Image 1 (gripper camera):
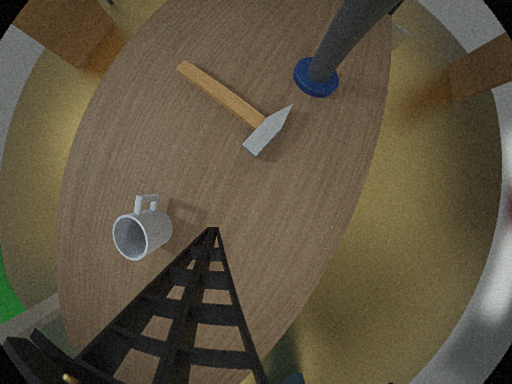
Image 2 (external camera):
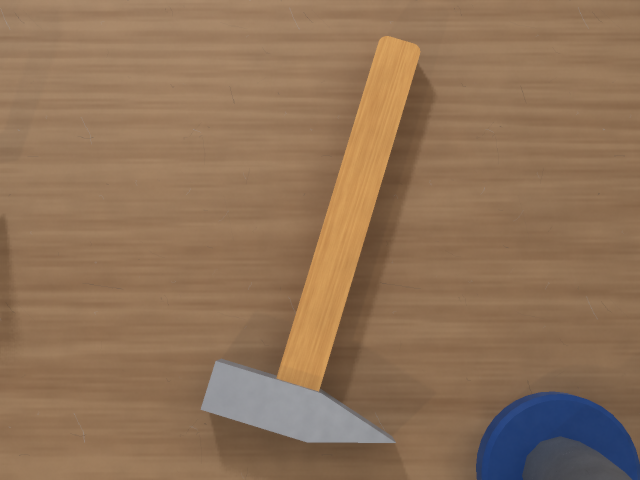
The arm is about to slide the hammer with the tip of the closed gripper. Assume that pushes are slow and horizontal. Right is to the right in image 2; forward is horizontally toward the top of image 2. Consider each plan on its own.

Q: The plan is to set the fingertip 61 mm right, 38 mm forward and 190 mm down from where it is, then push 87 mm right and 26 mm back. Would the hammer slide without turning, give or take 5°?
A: Yes

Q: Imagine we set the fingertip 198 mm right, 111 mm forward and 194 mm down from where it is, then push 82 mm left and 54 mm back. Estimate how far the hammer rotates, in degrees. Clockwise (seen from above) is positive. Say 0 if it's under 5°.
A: -44

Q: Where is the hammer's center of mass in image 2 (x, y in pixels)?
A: (291, 383)

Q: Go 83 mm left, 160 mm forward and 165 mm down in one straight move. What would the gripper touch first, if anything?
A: The mug

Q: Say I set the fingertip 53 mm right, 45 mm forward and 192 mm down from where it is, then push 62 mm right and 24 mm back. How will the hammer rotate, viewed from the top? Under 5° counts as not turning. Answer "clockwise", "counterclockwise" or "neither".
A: neither

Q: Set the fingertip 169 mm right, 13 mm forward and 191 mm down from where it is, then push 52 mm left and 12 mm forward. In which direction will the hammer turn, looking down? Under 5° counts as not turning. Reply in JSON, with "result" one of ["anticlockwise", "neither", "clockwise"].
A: {"result": "anticlockwise"}

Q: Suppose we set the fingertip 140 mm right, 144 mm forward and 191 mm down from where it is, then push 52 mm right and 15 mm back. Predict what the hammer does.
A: It slides, and turns clockwise by about 15° (seen from above).

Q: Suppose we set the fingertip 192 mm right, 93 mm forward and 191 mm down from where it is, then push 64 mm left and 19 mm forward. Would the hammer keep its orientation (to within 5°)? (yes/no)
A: no

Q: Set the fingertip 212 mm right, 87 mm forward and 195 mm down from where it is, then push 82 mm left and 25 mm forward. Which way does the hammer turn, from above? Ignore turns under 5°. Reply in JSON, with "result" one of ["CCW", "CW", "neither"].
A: {"result": "CCW"}

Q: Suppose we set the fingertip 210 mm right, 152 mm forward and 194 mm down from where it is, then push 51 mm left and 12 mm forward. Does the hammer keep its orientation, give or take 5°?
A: No

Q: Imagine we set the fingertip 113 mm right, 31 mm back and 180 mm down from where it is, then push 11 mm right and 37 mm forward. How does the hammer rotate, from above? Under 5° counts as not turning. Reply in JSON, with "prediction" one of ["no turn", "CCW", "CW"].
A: {"prediction": "no turn"}

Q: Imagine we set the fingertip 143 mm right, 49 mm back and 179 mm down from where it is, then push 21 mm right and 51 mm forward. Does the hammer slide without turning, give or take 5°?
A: No.
